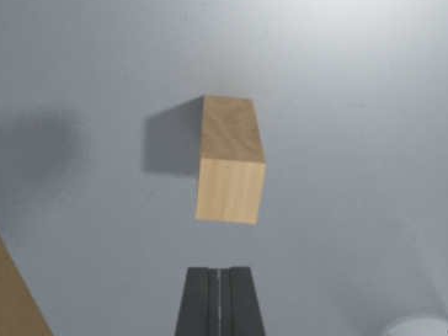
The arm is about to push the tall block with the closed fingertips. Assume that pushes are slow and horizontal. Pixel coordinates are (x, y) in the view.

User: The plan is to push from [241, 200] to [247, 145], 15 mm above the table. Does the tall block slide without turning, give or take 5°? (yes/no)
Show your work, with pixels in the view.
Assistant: In the view, it goes mostly up.
The center of mass is at [227, 151]. Projected to the push's height, it's at [226, 131].
The push's line passes right of the center of mass.
Pushing up, right of the center of mass, turns it counterclockwise.
Answer: no
